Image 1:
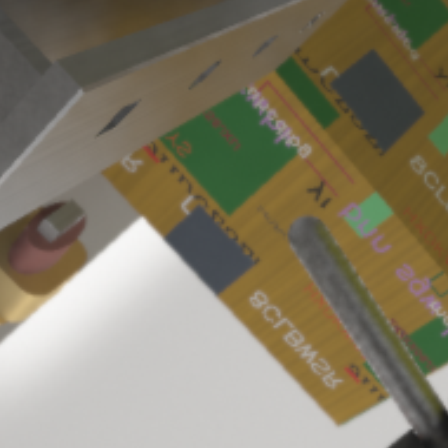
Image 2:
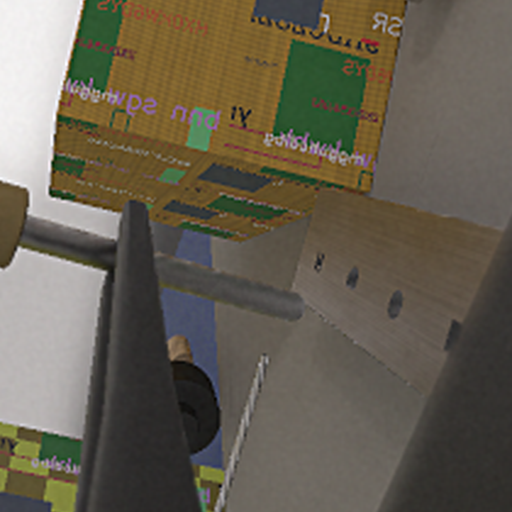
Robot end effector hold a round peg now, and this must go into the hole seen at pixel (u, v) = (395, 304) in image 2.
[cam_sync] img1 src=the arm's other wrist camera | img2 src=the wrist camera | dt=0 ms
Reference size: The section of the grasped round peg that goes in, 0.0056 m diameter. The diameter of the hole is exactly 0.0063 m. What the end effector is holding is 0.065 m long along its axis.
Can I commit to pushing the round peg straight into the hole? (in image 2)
No. Tilt the round peg's tail end 2.5° toward the bottom of the picture and 10.6° to the far side, pivoting on its tip. Shift the round peg 5.1 mm toward the top of the picture and 14.1 mm to the far side. Then slide it straight in.
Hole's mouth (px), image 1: (204, 74)
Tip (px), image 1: (297, 219)
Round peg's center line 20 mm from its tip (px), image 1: (379, 343)
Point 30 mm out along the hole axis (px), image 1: (344, 236)
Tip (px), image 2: (303, 310)
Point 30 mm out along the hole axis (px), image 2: (253, 270)
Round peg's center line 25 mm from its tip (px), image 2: (178, 274)
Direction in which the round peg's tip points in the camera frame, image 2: [0.93, 0.27, 0.26]
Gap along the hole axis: 22.9 mm
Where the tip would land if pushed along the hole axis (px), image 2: (421, 337)
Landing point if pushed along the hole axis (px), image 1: (175, 81)
